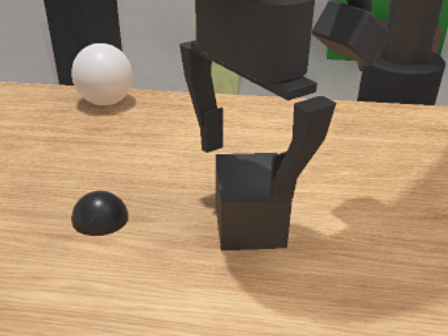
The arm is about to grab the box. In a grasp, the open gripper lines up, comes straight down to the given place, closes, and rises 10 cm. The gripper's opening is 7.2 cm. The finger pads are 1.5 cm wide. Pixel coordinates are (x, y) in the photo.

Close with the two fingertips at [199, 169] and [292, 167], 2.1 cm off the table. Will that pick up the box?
No
